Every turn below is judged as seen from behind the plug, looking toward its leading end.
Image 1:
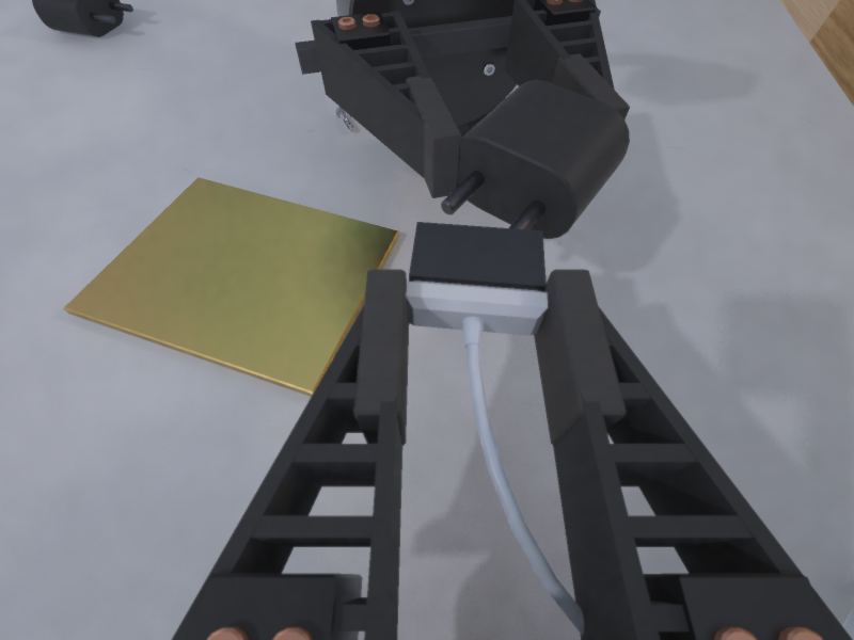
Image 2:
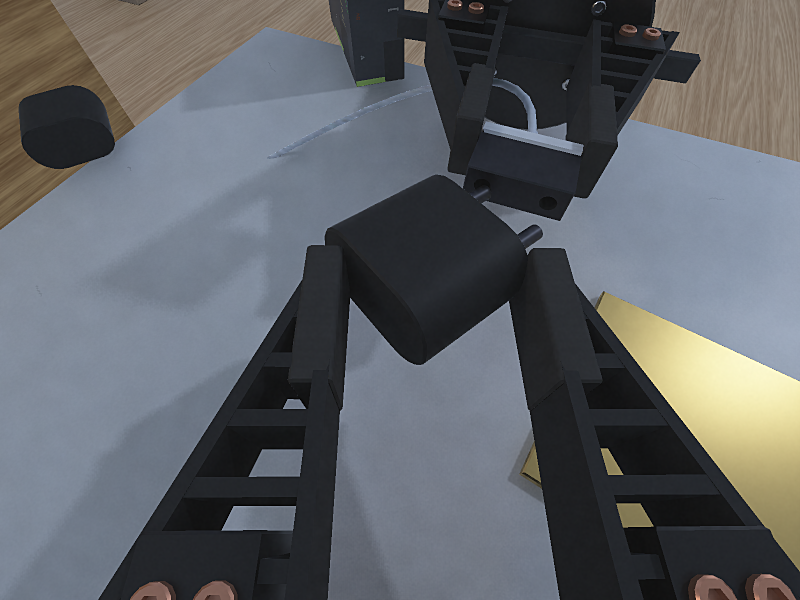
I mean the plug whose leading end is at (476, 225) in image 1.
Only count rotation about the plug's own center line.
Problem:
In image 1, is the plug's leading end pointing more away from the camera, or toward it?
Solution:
Toward
